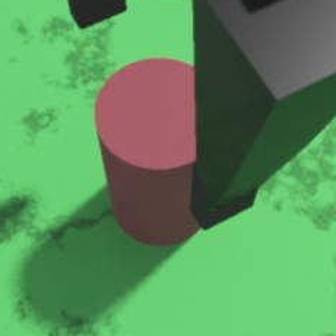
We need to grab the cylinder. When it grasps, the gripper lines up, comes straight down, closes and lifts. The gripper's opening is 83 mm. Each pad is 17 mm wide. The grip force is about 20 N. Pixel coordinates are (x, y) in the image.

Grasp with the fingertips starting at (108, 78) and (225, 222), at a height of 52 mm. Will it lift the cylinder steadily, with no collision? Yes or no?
Yes
